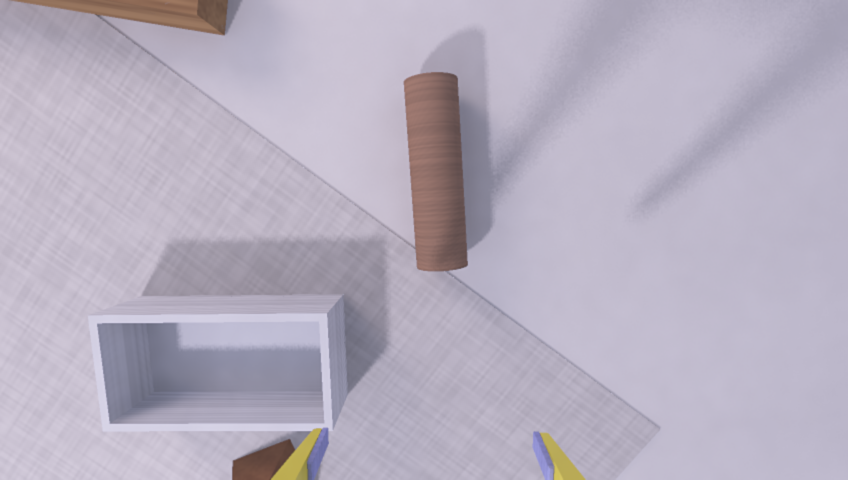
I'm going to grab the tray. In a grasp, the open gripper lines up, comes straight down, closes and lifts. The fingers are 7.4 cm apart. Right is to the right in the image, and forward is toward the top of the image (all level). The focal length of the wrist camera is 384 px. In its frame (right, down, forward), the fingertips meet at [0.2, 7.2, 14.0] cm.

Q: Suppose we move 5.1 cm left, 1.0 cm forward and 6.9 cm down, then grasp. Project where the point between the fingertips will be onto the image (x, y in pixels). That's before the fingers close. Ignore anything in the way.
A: [336, 337]

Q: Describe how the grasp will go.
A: It's held firmly, and lifts cleanly.
